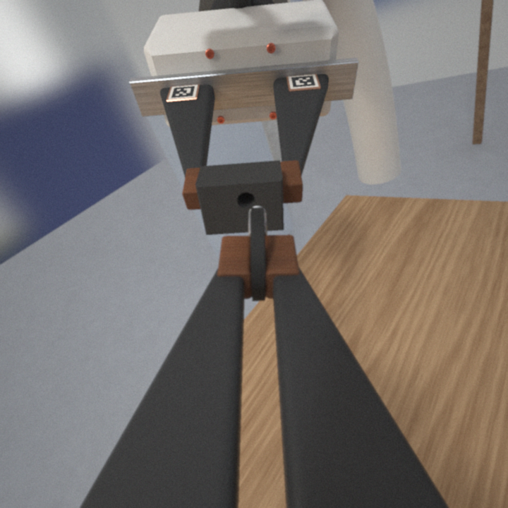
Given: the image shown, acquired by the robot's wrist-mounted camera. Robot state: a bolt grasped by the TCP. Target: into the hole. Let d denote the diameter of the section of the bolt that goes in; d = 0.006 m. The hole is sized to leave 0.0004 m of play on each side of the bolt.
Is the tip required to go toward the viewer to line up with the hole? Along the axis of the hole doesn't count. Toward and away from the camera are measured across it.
no
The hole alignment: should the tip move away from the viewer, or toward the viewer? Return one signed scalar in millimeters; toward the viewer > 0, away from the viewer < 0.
-1.6
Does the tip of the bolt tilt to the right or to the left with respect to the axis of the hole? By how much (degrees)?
0°
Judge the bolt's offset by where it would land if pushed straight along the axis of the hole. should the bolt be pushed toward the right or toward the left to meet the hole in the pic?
toward the left
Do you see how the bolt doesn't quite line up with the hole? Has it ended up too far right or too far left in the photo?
It's ended up too far right.
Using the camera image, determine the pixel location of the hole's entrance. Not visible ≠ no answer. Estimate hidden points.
[246, 200]
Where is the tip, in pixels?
[257, 213]
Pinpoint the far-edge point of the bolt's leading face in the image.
[257, 220]
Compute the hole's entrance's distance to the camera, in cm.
11.9 cm
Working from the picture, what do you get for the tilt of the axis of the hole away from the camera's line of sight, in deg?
30
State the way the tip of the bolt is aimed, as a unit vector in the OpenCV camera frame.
[0.00, -0.64, 0.77]
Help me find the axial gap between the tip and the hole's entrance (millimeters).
11.0
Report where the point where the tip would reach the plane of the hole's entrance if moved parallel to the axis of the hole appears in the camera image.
[257, 196]
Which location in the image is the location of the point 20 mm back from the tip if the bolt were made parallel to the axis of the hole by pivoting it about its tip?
[258, 250]
